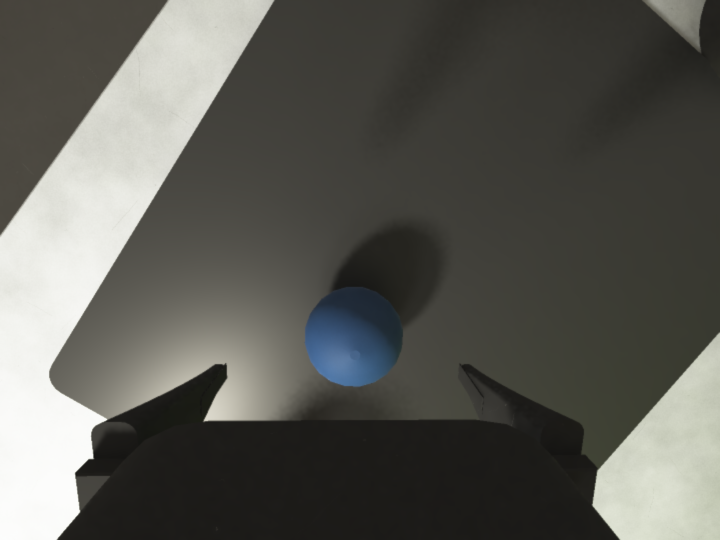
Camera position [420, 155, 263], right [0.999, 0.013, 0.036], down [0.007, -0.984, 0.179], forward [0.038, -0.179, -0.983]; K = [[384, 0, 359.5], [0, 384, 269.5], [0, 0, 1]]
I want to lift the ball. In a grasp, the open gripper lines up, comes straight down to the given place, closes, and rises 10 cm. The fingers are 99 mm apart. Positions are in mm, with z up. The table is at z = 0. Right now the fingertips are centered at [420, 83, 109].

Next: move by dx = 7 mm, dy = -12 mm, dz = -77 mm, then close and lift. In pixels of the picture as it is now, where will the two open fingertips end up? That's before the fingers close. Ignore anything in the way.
[276, 335] and [432, 336]

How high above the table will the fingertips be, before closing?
32 mm

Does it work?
Yes

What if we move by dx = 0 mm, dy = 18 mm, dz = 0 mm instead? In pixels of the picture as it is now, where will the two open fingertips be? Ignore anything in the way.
[224, 329] and [460, 330]

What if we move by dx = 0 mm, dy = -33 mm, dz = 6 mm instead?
[226, 448] and [457, 447]

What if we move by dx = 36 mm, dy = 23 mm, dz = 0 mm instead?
[311, 317] and [544, 318]

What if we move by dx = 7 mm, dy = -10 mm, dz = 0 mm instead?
[243, 391] and [472, 391]
